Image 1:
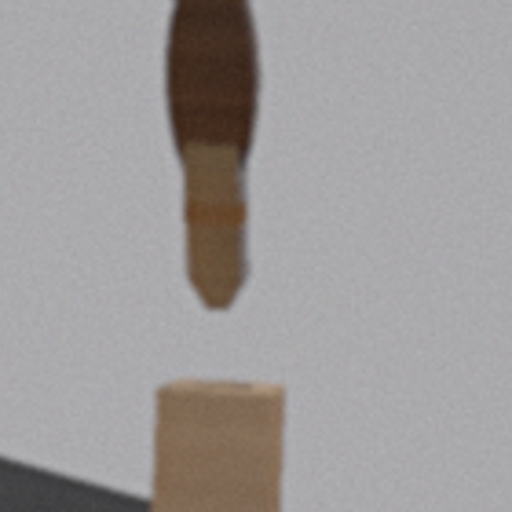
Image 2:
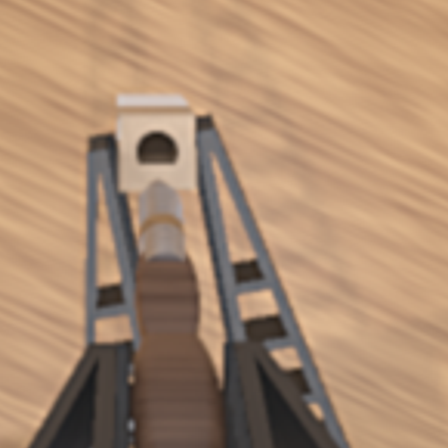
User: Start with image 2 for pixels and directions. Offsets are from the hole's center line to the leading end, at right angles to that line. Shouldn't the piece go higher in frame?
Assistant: Yes

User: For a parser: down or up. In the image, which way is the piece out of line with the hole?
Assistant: down

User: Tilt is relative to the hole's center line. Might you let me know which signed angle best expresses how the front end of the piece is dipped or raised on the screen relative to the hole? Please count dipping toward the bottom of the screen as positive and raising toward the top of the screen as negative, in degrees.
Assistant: -30°

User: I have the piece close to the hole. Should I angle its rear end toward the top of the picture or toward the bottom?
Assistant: Top
